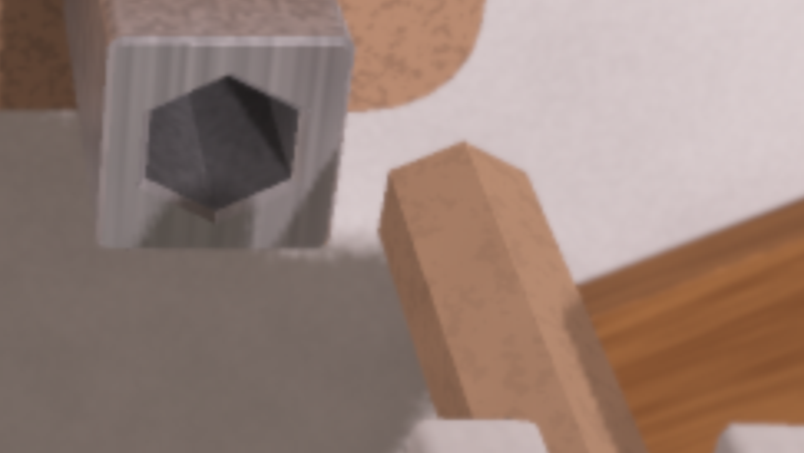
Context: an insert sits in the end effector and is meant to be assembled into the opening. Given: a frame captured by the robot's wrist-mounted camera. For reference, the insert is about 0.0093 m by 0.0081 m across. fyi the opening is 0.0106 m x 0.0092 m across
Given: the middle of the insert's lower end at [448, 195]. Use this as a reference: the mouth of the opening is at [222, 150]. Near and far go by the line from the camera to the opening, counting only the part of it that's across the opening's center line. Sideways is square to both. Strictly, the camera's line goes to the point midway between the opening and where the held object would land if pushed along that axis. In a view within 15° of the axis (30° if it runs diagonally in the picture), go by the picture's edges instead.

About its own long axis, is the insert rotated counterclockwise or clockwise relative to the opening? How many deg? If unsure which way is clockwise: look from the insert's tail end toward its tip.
Clockwise, 1.1°

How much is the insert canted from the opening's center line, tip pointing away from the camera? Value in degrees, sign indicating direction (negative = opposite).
-1.6

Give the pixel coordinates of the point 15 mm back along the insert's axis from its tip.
[520, 386]

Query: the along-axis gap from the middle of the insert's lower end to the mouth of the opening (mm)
5.5 mm

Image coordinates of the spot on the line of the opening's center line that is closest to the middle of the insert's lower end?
[237, 208]

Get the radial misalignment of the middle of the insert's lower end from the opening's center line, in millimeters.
12.5 mm
